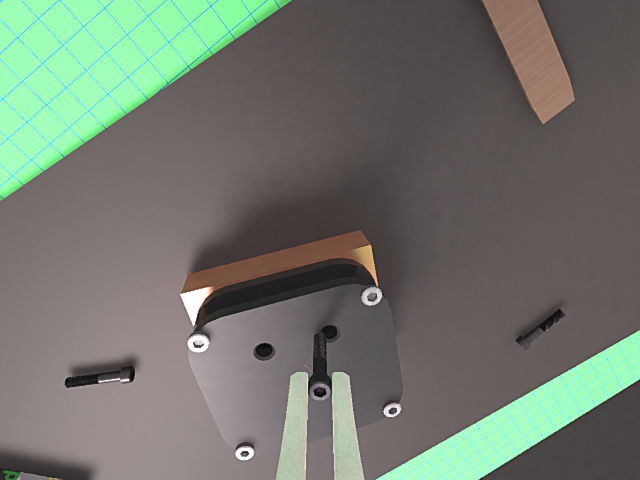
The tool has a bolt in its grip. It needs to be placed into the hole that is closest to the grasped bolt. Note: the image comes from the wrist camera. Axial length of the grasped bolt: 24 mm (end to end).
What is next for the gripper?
Tilt the bolt's rear end 8° right and 4° farther from the camera, pivoting on its tip. Move the bolt 3.3 mm right. Then push it straight in.
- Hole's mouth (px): [329, 333]
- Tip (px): [320, 337]
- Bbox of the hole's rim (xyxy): [321, 326, 338, 340]
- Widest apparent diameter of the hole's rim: 17 px
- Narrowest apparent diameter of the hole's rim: 14 px
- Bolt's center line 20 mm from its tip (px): [320, 381]
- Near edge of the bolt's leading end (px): [318, 331]
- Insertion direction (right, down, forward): [-0.15, -0.37, 0.91]
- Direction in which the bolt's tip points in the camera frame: [0.00, -0.34, 0.94]
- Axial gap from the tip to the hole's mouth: 0.9 mm
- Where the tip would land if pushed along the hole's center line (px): [319, 335]
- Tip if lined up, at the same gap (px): [330, 335]
